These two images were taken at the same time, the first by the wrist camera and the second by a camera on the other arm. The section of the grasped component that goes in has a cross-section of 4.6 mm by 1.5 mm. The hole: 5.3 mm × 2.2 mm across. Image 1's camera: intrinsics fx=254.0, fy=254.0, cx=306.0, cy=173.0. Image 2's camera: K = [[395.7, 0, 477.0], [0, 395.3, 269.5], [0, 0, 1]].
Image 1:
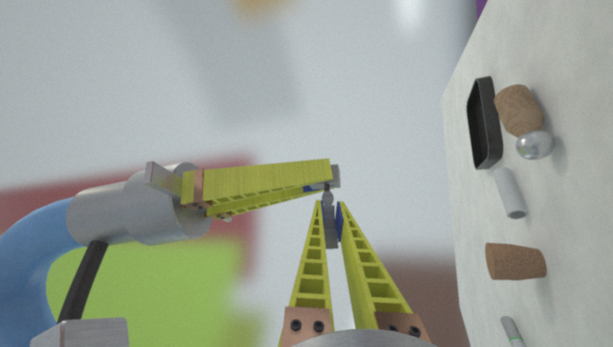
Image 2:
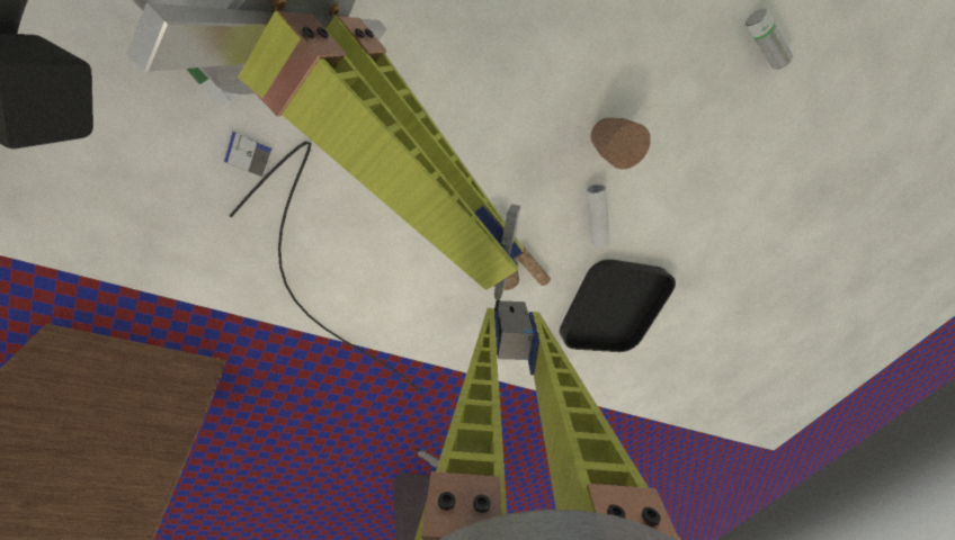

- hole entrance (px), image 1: (330, 185)
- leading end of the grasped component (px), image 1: (326, 183)
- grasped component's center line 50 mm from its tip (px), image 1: (330, 247)
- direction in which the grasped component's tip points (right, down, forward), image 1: [-0.02, -0.94, 0.35]
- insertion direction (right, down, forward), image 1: [0.02, -0.93, 0.37]
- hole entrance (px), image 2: (511, 309)
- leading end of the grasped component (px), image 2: (496, 309)
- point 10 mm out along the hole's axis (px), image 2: (514, 292)
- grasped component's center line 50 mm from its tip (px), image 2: (513, 210)
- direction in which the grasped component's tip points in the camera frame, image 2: [-0.13, 0.88, 0.46]
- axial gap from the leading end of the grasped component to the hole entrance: 1 mm
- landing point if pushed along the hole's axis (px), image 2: (496, 311)
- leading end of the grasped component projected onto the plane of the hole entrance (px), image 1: (326, 182)
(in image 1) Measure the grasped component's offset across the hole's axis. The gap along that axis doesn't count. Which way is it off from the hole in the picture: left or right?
Left
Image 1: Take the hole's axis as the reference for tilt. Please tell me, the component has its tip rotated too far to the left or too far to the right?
Too far to the left.
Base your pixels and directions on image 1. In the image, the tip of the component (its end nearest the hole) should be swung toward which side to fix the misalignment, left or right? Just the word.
right
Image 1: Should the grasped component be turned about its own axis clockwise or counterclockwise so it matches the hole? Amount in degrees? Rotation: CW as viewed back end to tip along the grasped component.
Unclear from this view: probably between 0 deg and 42 deg counterclockwise. A closer look or another angle would help.
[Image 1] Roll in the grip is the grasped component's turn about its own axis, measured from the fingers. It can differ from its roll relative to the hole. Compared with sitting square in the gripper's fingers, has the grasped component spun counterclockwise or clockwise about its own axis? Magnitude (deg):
Can't tell exactly from this view: somewhere between 31 deg clockwise and 11 deg counterclockwise. I'd look again from closer, or from another side.
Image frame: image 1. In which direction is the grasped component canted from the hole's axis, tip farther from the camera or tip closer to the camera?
closer
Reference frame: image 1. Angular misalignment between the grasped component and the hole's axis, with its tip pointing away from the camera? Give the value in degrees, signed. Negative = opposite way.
-2
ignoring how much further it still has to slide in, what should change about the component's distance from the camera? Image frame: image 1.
make it farther
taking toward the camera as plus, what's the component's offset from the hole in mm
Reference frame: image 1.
+8 mm
